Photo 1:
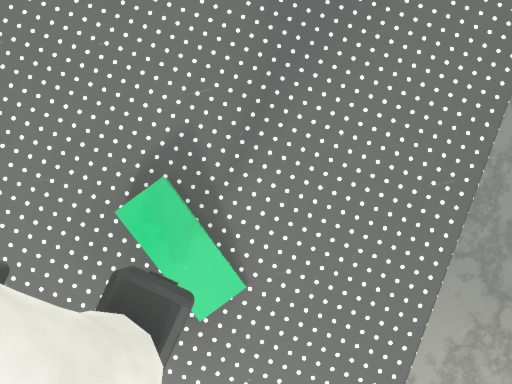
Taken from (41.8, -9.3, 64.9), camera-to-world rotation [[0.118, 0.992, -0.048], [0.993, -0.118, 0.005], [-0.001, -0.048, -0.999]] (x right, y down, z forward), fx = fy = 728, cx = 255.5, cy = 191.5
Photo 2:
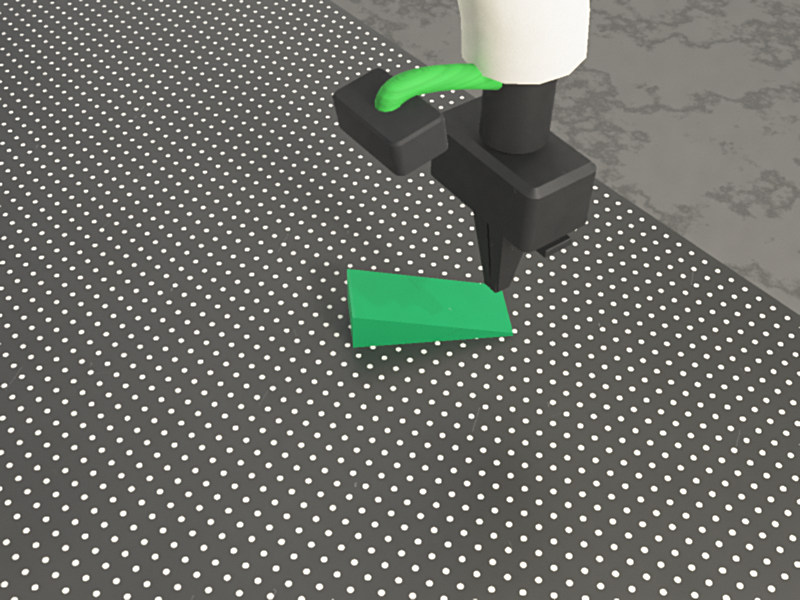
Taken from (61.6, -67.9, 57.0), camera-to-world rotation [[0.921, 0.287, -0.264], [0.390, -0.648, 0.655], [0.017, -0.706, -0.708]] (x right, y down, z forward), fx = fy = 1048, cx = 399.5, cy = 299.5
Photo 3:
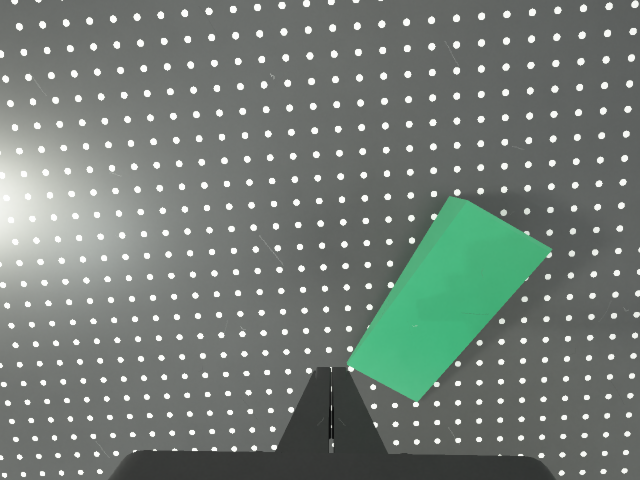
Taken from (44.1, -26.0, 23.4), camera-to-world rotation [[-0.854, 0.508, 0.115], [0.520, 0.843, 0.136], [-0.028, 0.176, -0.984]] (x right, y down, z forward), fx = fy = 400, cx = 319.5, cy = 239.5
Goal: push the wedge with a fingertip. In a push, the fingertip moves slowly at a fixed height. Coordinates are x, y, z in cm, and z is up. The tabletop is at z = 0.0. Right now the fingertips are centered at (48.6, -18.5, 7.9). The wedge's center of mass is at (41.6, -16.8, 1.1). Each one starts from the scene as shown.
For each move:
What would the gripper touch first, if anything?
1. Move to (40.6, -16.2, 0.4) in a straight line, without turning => The wedge
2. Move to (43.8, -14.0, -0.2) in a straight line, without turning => The wedge
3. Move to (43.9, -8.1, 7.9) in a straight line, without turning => Nothing
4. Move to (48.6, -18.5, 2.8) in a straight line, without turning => Nothing
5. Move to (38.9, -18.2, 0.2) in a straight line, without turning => The wedge
